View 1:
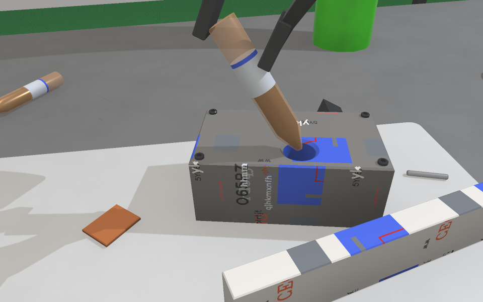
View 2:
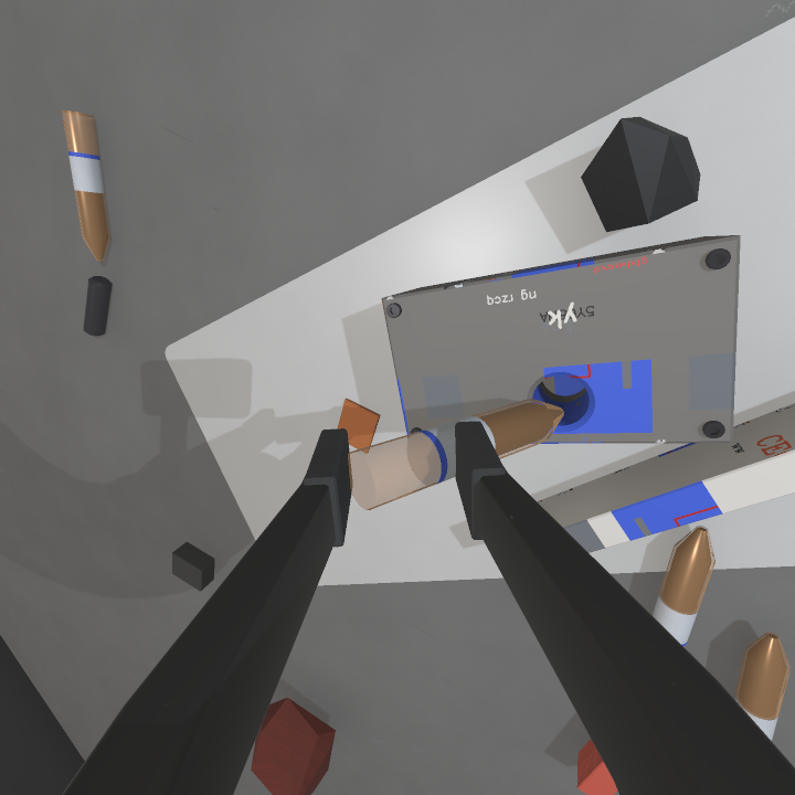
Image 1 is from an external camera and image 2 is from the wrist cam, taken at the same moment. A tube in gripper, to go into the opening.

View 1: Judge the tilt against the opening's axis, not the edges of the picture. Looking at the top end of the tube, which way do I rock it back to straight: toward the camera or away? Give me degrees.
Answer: Toward the camera, 4.3°

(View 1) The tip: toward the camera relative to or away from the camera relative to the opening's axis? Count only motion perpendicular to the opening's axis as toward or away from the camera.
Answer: Toward

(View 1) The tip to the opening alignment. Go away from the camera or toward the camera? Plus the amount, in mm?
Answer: 2.9 mm away

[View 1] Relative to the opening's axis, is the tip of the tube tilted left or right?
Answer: Right

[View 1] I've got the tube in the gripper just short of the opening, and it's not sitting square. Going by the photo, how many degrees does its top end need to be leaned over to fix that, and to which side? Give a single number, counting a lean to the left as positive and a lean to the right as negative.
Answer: -31.9°
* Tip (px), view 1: [299, 148]
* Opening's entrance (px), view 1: [299, 149]
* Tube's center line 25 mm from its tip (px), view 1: [278, 114]
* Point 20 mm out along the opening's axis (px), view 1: [301, 120]
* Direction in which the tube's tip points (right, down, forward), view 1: [0.53, 0.77, 0.35]
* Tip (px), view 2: [559, 412]
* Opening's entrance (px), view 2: [559, 402]
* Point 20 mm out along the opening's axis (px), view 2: [556, 422]
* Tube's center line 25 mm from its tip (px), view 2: [512, 428]
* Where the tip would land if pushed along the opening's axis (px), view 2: [559, 410]
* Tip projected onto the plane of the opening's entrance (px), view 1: [299, 152]
